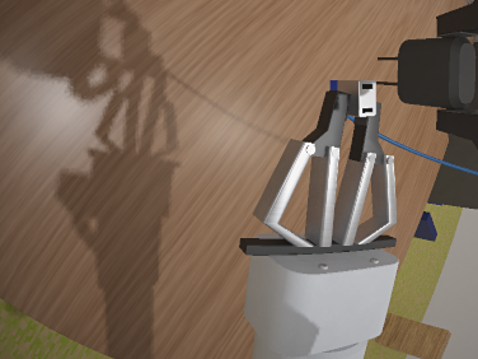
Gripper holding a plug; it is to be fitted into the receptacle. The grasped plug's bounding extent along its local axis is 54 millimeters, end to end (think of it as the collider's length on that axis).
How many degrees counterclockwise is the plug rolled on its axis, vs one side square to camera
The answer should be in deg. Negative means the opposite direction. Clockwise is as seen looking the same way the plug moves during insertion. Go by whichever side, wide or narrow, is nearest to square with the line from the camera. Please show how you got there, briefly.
Across its tip, its midline runs from [380, 84] to [381, 57]
Square to the camera, that would run from [380, 84] to [381, 57]
So it's rolled about 0°
Final answer: 0

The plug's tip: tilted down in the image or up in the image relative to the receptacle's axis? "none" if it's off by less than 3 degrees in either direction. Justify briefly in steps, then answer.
Tip at [380, 71]
50 mm back along its center line: [459, 73]
If it were straight, that would be at [459, 68]
The difference has a component of 4.4 px down in the image
At about 2.35 px/mm, that's 4.4 / 2.35 = 1.9 mm
Its tail end leans asin(1.9 / 50) = 2° that way, so its tip points up in the image
Final answer: none

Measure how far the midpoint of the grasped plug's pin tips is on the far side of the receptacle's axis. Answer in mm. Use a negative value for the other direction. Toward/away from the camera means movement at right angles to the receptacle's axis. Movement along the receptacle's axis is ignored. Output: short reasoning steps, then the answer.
Tip at [380, 71], receptacle at [367, 98]
Gap along the axis ≈ 4.6 mm
Pushed straight in, it lands at [375, 71]
Its miss has a component of 6.8 px farther from the camera
Scale that way ≈ 1.41 px/mm
Offset = 6.8 / 1.41 = 4.8 mm
Final answer: +4.8

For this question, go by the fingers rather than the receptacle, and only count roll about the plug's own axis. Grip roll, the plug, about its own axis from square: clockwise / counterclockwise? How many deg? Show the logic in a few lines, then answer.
Across its tip, its midline runs from [380, 84] to [381, 57]
Square in the fingers, that would run from [380, 84] to [381, 57]
So it's rolled about 0°
Final answer: 0 degrees

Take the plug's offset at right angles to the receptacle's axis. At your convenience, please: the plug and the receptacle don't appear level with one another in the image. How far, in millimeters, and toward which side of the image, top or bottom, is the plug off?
Toward the top, 14.6 mm

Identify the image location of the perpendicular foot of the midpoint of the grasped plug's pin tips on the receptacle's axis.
[373, 98]
